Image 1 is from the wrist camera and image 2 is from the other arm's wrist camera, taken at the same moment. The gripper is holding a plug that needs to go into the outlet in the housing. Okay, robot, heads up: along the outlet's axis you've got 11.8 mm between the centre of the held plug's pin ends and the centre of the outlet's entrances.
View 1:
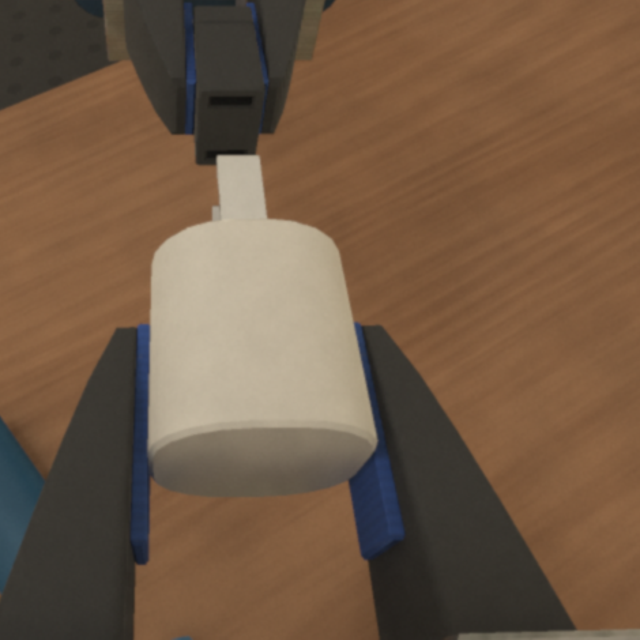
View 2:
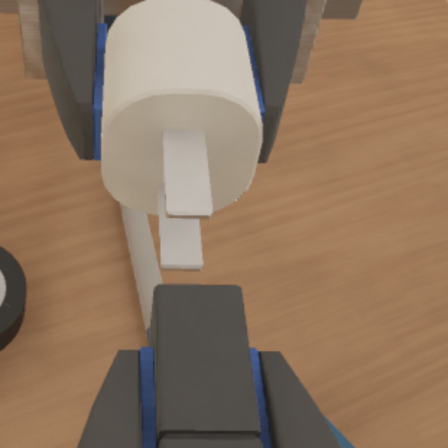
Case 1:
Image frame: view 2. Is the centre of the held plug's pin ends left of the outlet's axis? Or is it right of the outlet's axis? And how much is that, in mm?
0.0 mm

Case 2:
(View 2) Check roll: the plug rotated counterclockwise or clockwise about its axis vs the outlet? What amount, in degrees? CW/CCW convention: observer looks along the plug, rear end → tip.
0 degrees

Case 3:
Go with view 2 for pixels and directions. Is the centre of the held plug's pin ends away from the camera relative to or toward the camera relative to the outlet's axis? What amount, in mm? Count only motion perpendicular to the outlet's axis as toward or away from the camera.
0.0 mm

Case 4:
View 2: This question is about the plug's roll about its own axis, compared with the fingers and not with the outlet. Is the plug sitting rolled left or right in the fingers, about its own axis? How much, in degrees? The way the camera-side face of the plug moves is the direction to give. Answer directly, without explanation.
0 degrees

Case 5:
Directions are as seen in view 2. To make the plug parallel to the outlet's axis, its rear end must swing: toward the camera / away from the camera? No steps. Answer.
toward

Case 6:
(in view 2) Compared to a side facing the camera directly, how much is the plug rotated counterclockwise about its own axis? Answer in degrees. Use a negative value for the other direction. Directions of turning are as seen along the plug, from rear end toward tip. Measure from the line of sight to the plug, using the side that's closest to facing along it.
7
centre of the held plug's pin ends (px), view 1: [234, 183]
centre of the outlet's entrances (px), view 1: [228, 130]
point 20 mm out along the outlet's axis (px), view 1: [238, 225]
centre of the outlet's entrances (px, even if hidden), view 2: [191, 319]
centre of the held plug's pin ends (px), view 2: [185, 244]
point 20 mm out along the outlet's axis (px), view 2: [182, 199]
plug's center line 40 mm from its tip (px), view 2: [173, 68]
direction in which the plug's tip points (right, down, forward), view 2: [-0.02, 0.73, -0.69]
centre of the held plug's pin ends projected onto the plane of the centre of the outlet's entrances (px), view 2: [190, 319]
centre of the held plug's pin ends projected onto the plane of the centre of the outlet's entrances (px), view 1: [228, 130]
